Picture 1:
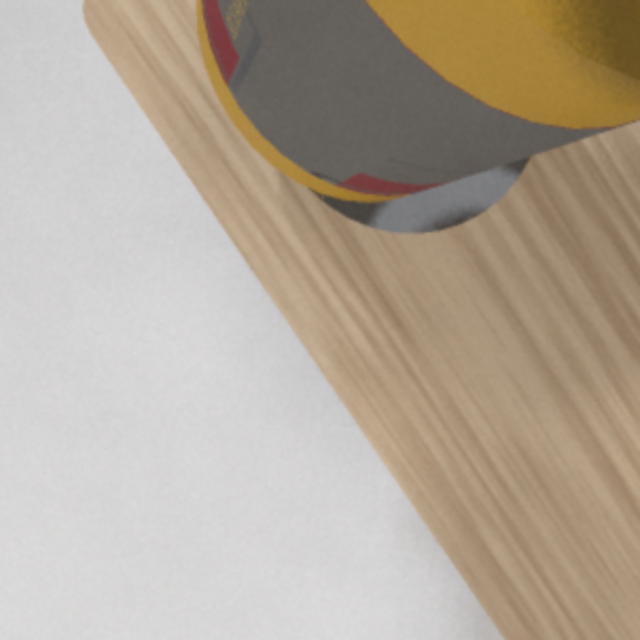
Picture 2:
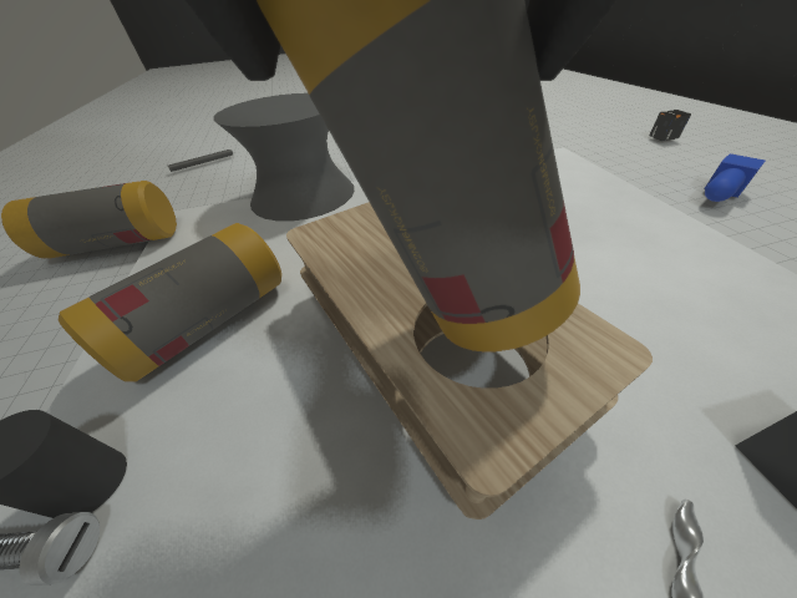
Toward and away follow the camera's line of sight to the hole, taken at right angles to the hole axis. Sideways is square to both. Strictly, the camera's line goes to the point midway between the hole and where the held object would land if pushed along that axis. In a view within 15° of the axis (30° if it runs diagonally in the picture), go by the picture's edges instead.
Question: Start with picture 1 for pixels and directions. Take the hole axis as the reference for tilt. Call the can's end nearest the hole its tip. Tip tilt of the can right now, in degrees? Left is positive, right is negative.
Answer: +19°

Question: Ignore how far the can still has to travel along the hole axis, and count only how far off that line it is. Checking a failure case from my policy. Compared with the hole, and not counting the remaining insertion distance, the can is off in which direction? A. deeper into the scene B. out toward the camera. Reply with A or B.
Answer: A

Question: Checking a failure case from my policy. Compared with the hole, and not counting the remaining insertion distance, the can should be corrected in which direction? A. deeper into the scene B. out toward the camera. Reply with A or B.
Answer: B

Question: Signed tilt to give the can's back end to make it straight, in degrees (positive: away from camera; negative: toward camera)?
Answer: +17°

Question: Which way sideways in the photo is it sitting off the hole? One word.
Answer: left

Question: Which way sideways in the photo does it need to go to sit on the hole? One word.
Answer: right
